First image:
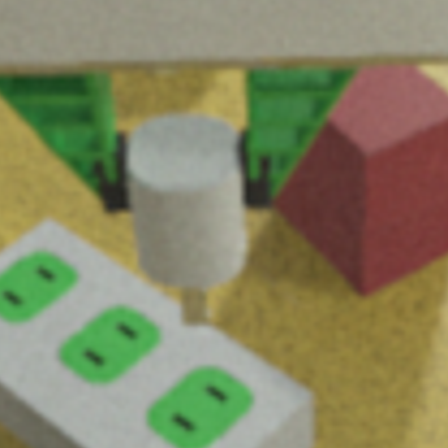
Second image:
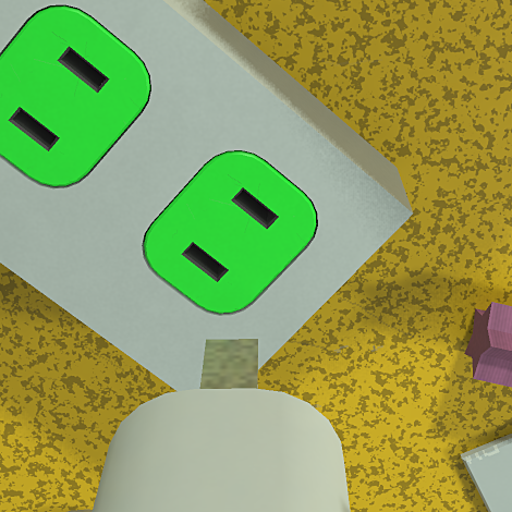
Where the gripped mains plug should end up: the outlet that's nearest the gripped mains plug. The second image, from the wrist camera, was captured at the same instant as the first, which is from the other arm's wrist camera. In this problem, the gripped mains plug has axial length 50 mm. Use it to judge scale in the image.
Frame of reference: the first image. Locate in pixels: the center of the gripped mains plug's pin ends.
(197, 305)

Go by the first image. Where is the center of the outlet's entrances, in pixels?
(199, 407)

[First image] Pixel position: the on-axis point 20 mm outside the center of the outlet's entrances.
(194, 358)

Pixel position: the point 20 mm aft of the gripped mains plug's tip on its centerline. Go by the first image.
(191, 246)

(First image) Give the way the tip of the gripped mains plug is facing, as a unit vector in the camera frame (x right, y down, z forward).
[0.01, 0.72, 0.69]

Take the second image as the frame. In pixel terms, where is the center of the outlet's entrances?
(229, 235)

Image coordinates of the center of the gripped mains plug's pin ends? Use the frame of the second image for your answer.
(233, 388)

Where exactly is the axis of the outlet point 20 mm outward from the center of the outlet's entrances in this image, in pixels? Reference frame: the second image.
(223, 289)

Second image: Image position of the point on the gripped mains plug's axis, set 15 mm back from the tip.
(228, 463)

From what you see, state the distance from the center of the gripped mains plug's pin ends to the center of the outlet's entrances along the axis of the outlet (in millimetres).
43

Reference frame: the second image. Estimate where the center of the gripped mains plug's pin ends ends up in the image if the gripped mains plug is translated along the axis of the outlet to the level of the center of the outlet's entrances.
(244, 249)

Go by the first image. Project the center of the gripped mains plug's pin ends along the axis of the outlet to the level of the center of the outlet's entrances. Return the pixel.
(208, 415)

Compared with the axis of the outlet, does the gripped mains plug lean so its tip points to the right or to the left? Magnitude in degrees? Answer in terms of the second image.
1° left

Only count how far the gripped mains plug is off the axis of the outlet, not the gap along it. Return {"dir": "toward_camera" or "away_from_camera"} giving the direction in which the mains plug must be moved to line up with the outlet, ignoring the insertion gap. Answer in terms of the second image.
{"dir": "toward_camera"}

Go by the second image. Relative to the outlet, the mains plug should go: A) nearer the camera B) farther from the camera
A

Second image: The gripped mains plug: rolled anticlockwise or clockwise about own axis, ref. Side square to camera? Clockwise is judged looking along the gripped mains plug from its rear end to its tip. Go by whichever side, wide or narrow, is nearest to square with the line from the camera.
Anticlockwise

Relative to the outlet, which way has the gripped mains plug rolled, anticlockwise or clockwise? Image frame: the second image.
Anticlockwise

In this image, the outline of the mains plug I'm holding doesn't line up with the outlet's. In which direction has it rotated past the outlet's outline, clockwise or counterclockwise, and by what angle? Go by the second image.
Counterclockwise, 41°.
